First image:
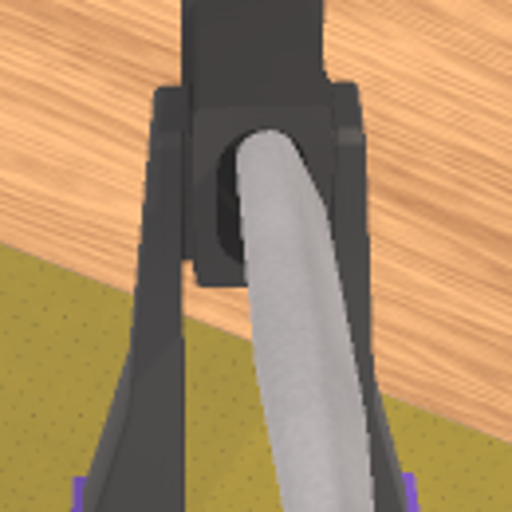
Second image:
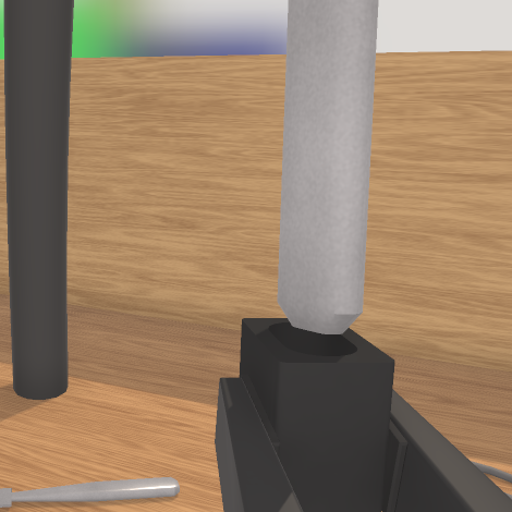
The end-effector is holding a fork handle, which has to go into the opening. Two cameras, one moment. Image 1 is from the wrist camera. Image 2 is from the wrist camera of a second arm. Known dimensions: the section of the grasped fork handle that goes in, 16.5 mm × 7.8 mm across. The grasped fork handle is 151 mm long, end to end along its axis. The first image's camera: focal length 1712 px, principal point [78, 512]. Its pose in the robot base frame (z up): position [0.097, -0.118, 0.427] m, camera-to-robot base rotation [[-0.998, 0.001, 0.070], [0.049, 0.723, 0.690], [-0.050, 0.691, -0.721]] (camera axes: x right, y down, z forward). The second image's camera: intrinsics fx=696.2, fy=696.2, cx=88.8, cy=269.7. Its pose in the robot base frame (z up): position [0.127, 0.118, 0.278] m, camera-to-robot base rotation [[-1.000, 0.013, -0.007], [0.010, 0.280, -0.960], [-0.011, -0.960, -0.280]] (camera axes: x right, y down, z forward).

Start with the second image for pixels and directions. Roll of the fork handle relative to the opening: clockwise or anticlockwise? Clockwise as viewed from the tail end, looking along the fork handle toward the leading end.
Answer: anticlockwise

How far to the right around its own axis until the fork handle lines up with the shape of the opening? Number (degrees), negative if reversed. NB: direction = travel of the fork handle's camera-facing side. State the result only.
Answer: -27

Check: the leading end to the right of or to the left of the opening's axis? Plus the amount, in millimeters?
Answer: 1.0 mm right

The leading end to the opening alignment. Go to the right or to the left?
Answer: left

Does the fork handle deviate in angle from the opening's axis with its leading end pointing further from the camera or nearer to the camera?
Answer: nearer

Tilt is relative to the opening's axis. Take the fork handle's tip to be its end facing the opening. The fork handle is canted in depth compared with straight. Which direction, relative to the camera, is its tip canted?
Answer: Toward the camera

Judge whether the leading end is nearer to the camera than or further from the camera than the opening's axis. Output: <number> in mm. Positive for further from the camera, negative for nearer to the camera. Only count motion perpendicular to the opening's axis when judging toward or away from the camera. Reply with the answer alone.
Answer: 4.3

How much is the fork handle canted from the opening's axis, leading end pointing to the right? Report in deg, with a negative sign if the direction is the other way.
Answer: 1

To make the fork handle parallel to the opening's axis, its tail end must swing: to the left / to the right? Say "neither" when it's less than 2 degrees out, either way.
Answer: neither

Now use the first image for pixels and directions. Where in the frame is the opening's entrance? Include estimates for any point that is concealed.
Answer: [261, 200]

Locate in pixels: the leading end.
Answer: [279, 175]

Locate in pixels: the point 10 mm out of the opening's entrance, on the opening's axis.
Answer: [264, 237]

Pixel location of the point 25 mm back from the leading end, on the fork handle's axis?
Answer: [291, 259]

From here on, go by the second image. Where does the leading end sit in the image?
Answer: [317, 329]

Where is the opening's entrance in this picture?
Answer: [310, 337]

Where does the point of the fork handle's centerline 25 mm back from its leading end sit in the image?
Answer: [323, 183]

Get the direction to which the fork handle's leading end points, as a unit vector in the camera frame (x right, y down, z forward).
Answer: [-0.01, 0.99, 0.11]

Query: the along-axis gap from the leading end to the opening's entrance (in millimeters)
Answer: 0.5

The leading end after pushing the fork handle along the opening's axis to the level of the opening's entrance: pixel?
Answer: [316, 331]

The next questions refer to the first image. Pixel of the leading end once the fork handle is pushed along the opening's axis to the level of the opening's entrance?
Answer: [279, 174]

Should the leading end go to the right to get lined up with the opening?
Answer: no
